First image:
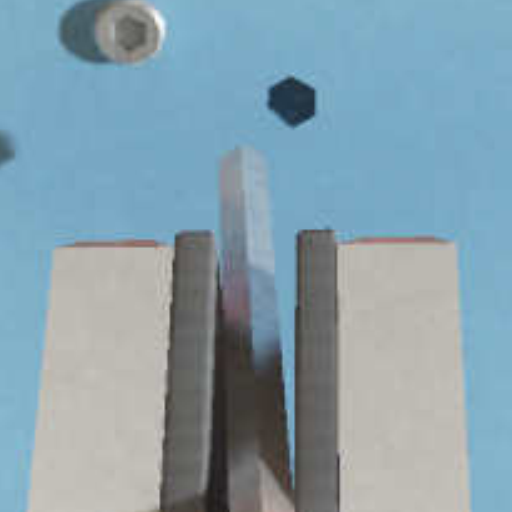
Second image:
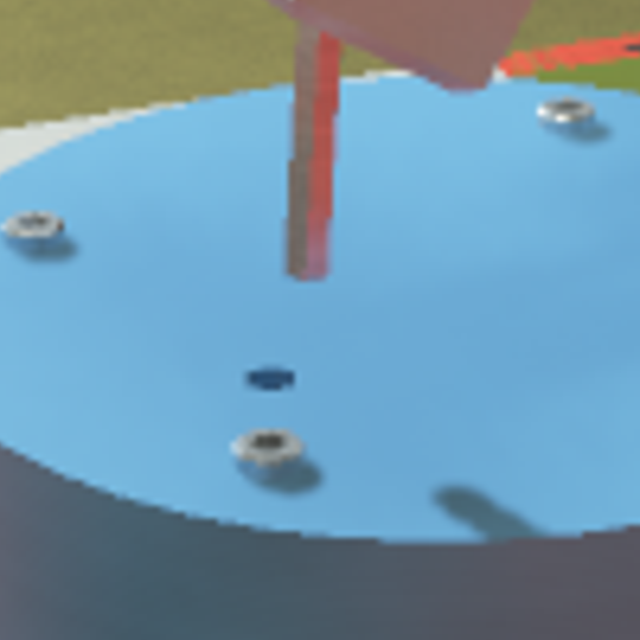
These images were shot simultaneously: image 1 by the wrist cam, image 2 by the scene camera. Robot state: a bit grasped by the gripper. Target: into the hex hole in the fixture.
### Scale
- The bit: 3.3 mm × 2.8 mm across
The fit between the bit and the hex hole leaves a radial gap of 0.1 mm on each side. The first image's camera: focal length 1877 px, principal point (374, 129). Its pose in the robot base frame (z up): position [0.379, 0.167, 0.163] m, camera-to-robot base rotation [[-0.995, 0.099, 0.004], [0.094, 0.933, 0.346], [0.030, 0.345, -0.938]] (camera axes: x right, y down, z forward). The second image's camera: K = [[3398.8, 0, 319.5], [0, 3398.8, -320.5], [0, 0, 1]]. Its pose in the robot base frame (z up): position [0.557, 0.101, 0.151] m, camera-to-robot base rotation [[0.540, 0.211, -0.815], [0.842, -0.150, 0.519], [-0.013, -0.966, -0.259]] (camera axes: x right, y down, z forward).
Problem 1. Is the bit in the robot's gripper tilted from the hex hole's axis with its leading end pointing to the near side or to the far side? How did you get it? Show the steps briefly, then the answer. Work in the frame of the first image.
If it were straight, the bit would be seen about 21° from end-on
It's seen about 27° from end-on
Its rear end leans 27 - 21 = 6° to the far side, so its leading end points to the near side
Answer: near side
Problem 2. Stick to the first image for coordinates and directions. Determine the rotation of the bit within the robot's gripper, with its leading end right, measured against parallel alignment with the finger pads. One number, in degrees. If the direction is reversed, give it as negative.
-4
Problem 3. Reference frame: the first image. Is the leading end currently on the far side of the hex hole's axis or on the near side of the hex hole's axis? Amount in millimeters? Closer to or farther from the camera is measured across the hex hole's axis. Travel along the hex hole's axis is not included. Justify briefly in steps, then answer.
The first image: leading end at (242, 167), hex hole at (291, 102)
The second image: leading end at (305, 274), hex hole at (271, 379)
Let g be the gap along the axis, d the offset away from the first image's camera, and s the offset to the right in the first image
s ≈ -2.8 mm
In the first image it looks 4.0 mm out along the axis: 0.33 g + 0.94 d + 0.03 s = 4.0
In the second image it looks 6.5 mm out along the axis: 0.89 g + 0.16 d + 0.42 s = 6.5
Solving: g = 8.4 mm, d = 1.4 mm
Answer: 1.4 mm to the far side
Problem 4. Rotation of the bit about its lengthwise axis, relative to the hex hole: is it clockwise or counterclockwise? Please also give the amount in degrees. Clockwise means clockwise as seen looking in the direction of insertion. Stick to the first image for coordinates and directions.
0 degrees
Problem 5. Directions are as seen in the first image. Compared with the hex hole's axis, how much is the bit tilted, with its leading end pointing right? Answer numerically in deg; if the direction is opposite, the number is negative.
-4
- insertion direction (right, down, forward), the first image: [-0.03, -0.35, 0.94]
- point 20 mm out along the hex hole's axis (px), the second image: (265, 91)
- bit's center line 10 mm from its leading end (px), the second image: (314, 123)
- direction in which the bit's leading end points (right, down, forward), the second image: [-0.06, 0.99, 0.16]
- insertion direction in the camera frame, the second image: [0.01, 0.97, 0.26]
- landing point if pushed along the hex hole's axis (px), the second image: (307, 392)
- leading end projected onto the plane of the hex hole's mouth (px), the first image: (246, 120)
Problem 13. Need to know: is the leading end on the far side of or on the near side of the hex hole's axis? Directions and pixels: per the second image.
near side
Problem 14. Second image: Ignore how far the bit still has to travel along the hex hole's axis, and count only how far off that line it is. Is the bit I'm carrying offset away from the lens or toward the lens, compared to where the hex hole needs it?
It's offset toward the lens.
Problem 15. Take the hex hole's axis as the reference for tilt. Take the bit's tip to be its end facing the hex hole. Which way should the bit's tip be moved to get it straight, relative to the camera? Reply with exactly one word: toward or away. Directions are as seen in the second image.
away
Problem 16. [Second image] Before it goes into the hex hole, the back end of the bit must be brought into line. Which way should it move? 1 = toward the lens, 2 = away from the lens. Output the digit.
1
